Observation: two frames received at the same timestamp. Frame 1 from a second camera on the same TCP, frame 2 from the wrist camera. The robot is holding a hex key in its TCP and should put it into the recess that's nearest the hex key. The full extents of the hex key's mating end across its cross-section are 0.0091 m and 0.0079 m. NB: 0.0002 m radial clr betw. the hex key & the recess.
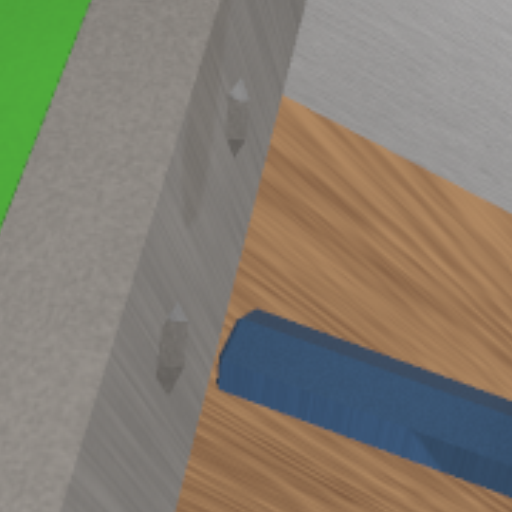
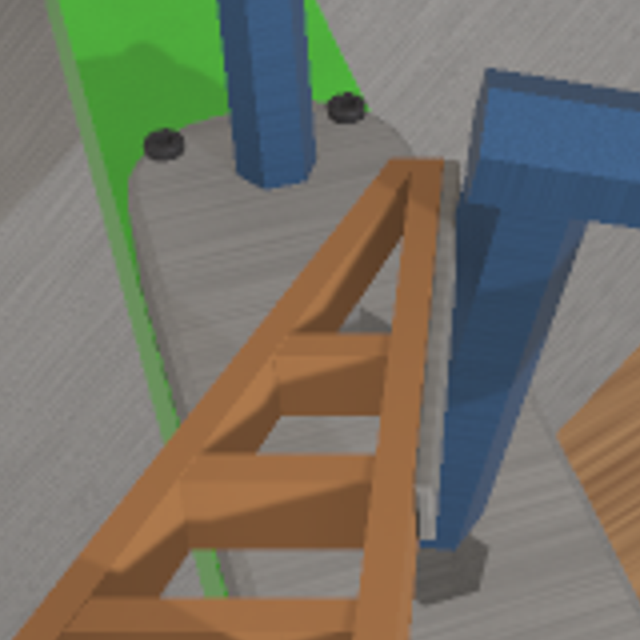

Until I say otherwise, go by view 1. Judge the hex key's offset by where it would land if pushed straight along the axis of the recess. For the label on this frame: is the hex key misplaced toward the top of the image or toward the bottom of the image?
Top

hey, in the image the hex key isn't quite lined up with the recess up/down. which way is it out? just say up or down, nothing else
up

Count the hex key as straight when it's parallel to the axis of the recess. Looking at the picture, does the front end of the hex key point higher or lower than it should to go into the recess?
higher

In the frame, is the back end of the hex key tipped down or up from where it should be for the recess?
down

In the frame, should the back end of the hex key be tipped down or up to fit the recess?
up
